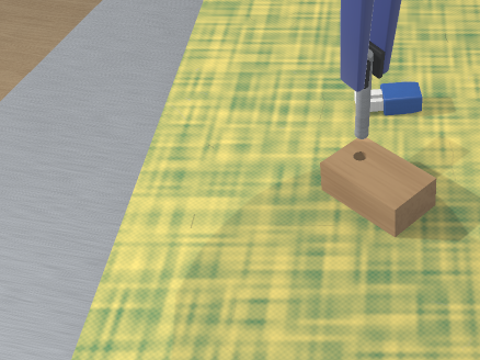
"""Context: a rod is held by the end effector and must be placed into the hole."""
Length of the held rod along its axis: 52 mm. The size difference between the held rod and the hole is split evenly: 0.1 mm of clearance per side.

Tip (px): (361, 134)
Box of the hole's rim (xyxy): [353, 151, 367, 160]
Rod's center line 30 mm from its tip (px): (363, 89)
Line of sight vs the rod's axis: 42°
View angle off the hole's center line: 50°
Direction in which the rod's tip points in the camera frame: [-0.07, 0.72, 0.69]
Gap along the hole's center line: 19.7 mm
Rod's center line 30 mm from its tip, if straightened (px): (360, 82)
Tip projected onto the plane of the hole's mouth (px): (362, 165)

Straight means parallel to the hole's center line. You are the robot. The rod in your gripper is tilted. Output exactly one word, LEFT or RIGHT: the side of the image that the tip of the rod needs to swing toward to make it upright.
RIGHT

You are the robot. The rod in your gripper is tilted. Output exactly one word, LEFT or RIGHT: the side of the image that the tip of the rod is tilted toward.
LEFT

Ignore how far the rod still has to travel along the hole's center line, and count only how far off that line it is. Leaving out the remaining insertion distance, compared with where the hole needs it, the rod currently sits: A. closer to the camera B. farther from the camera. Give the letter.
A

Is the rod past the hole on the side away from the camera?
No

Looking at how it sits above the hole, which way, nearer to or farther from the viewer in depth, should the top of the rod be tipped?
Away from the viewer

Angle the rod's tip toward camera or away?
toward
